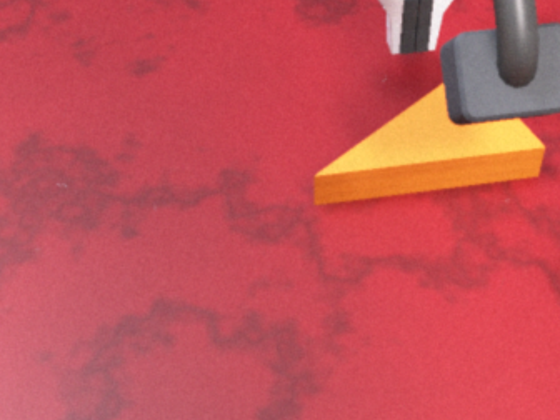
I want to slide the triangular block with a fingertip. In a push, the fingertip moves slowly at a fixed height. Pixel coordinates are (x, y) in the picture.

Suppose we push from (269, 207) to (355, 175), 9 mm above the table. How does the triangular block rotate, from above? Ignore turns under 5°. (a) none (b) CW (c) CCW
a
